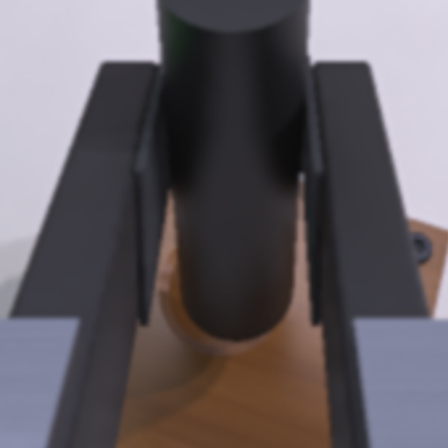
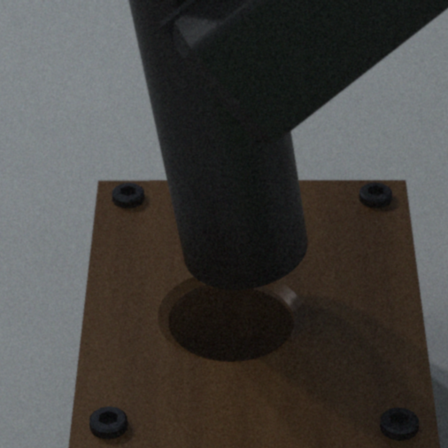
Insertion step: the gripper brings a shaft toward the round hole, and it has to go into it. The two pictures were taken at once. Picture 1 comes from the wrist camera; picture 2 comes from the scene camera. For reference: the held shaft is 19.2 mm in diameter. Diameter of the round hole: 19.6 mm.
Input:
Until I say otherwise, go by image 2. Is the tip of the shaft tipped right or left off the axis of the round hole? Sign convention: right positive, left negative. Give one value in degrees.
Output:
8.2
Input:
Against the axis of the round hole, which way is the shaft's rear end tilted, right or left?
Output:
Left
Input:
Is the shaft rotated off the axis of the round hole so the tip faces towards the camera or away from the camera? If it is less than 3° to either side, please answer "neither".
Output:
neither
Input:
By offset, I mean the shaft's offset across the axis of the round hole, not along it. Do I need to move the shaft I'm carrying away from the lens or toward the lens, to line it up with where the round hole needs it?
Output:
I need to move it toward the lens.
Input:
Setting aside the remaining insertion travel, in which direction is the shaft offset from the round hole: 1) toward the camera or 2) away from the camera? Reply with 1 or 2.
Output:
2
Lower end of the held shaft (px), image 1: (237, 285)
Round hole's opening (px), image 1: (223, 286)
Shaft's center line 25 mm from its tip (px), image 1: (236, 201)
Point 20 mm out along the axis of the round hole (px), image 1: (219, 242)
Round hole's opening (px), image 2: (231, 315)
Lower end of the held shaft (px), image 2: (245, 248)
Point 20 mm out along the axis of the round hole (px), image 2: (230, 210)
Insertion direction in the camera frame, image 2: [0.02, 0.79, 0.61]
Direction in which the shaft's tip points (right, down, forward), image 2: [0.17, 0.76, 0.63]
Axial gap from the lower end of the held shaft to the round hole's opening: 10 mm
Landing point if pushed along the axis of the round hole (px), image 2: (245, 300)
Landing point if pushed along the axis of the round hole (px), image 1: (238, 306)
